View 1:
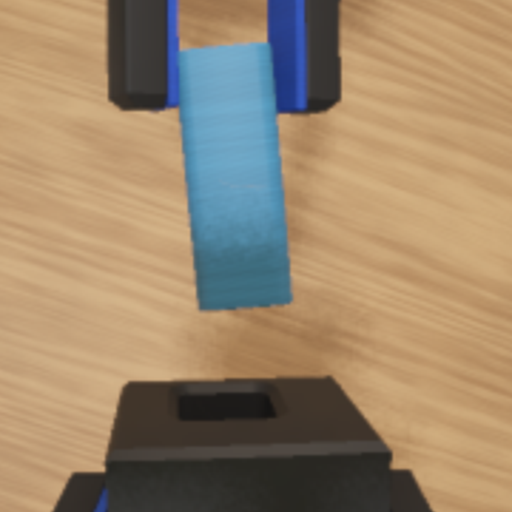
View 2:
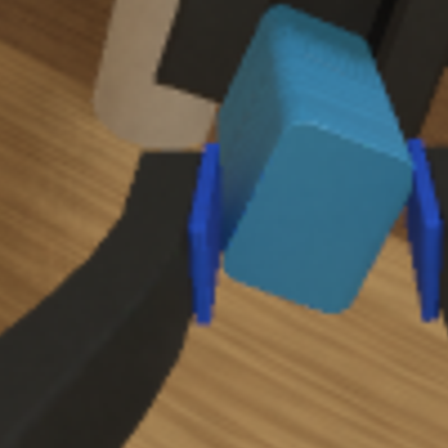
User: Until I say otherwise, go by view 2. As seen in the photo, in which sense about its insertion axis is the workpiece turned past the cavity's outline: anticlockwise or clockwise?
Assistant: clockwise
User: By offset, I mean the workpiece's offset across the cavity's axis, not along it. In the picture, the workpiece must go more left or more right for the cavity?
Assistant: More right
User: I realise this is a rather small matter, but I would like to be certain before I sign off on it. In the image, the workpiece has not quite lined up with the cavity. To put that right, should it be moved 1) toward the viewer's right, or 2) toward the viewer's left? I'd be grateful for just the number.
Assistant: 1
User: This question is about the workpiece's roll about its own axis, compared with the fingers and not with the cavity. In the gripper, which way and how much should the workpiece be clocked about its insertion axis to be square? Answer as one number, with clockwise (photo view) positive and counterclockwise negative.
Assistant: -25.6°
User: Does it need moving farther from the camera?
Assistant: No.
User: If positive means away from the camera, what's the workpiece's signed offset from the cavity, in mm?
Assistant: +2.6 mm
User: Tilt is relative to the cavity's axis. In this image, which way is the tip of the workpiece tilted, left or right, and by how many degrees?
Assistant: Left, 4.3 degrees
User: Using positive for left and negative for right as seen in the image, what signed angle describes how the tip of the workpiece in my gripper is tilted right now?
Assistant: 4.3°
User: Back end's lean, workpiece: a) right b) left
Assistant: a
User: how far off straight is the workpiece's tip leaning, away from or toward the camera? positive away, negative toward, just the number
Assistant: -1.5°
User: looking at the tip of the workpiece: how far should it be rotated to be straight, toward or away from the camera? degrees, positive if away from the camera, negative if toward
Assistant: +1.5°
